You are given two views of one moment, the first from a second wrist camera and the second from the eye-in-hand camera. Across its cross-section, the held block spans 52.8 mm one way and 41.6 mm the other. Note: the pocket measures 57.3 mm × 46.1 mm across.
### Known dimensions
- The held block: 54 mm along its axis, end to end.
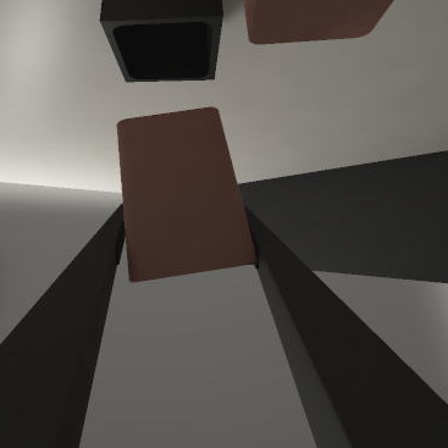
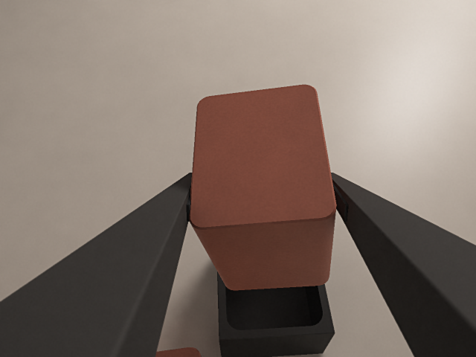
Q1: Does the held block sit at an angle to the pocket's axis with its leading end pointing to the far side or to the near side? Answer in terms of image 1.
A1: Far side
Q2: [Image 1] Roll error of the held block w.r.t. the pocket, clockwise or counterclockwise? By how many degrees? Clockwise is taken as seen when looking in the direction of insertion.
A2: Clockwise, 3°
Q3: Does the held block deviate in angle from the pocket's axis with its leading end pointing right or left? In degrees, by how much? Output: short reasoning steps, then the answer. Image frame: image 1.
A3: Leading end at [168, 136]
50 mm back along its center line: [188, 259]
If it were straight, that would be at [168, 261]
The difference has a component of 19.9 px right
At about 2.59 px/mm, that's 19.9 / 2.59 = 7.7 mm
Its tail end leans asin(7.7 / 50) = 9° that way, so its leading end points left
Final answer: Left, 9°
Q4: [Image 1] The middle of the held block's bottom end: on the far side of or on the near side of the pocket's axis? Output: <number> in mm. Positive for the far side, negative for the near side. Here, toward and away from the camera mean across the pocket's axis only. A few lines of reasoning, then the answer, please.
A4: Image 1: leading end at [168, 136], pocket at [165, 55]
Image 2: leading end at [272, 227], pocket at [269, 271]
Let g be the gap along the axis, d the offset away from image 1's camera, and s the offset to the right in image 1
s ≈ 1.3 mm
In image 1 it looks 37.1 mm out along the axis: 0.87 g + 0.49 d = 37.1
In image 2 it looks 18.1 mm out along the axis: 0.43 g + 0.89 d - 0.15 s = 18.1
Solving: g = 42.7 mm, d = -0.1 mm
Final answer: -0.1
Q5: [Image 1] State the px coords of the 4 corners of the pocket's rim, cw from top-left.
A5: [109, 25], [213, 21], [208, 77], [130, 79]
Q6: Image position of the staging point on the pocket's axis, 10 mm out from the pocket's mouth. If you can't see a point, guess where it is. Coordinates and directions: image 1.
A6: [165, 72]
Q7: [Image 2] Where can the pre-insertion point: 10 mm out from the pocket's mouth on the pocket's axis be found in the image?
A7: [270, 262]
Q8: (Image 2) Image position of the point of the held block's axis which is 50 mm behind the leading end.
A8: [259, 157]
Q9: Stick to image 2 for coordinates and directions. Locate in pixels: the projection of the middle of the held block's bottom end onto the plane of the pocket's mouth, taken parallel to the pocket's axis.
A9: [267, 271]
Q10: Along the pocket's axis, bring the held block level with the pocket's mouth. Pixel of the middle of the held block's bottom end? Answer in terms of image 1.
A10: [168, 55]
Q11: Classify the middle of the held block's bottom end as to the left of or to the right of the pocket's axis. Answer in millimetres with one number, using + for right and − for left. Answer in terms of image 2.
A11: -1.2
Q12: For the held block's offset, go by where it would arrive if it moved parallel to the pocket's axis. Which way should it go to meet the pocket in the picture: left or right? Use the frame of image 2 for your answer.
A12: Right
